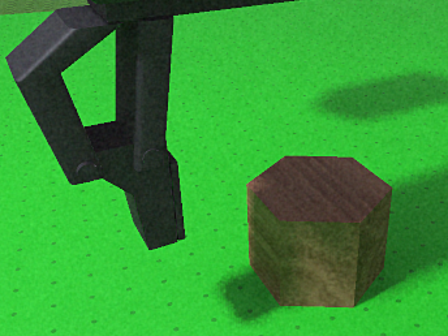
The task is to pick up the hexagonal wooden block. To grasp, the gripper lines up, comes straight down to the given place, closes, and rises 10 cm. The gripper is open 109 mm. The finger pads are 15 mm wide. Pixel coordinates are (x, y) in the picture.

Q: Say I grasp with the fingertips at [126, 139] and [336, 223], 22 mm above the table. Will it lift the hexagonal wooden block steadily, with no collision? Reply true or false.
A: false
